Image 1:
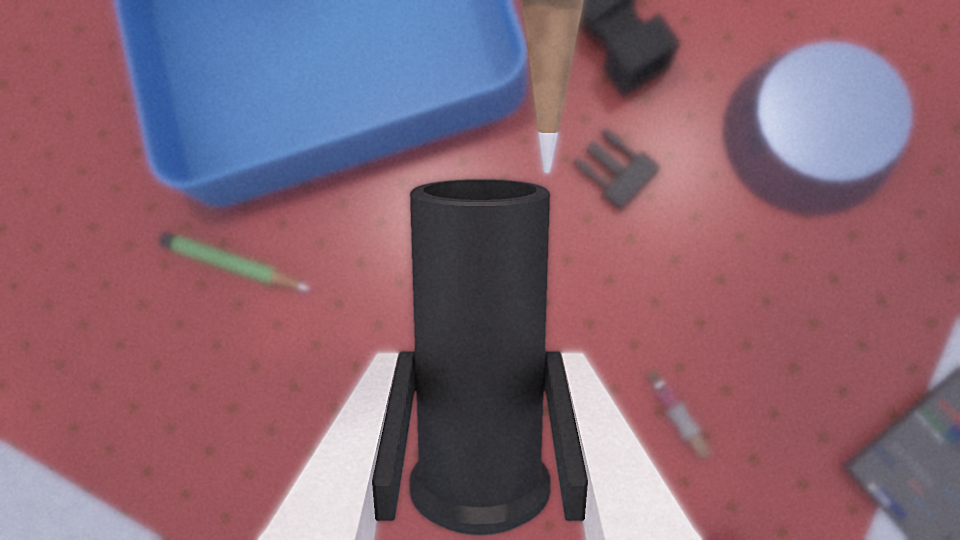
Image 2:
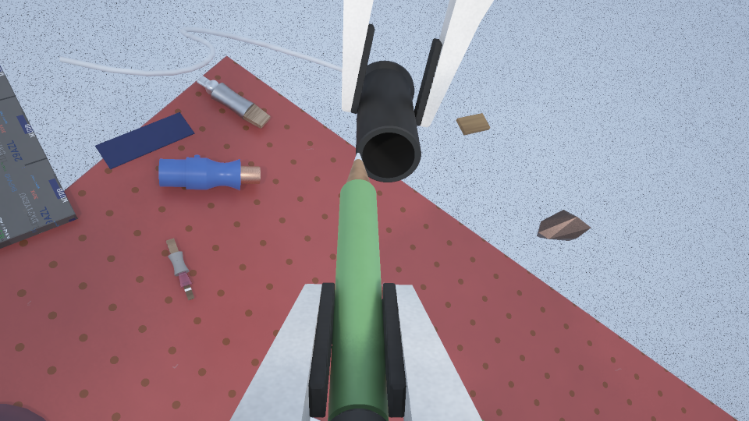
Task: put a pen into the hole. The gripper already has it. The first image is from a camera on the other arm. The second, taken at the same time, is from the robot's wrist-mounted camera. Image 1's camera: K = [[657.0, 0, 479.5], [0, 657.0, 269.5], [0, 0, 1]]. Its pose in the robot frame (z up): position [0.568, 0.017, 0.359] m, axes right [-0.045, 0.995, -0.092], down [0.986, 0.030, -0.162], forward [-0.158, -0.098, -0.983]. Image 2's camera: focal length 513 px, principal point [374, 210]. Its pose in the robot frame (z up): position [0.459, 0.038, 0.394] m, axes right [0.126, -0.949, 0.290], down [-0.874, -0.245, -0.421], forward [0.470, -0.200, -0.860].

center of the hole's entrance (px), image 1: [479, 189]
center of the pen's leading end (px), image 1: [546, 172]
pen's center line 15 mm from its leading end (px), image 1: [550, 54]
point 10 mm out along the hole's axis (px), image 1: [479, 112]
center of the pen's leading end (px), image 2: [358, 154]
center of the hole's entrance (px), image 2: [388, 155]
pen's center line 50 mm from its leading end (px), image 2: [358, 269]
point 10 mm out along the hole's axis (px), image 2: [389, 174]
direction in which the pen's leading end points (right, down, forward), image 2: [-0.03, -0.56, 0.83]
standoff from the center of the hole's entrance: 2.2 mm
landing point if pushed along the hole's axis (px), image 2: [358, 150]
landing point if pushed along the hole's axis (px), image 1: [546, 189]

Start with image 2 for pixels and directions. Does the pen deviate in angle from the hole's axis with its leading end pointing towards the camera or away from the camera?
away

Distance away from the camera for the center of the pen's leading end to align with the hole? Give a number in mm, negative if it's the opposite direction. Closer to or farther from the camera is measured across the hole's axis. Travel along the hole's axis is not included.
2.2

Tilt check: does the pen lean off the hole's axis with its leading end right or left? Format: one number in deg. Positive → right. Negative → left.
-1
